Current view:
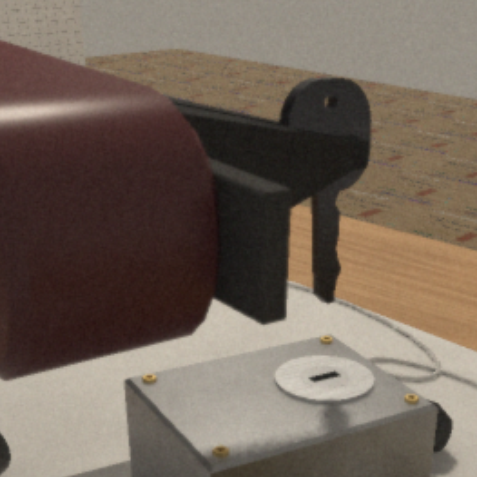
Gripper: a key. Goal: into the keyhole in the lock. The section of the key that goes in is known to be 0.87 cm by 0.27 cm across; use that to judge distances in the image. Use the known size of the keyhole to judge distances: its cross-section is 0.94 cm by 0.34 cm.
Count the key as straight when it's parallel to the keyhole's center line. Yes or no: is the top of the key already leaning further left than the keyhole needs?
yes
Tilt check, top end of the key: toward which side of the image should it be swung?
Right
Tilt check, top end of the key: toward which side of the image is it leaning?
Left
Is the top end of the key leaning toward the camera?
No
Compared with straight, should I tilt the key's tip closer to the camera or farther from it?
Farther from the camera.
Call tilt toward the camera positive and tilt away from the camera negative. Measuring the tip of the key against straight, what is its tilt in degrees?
+4°
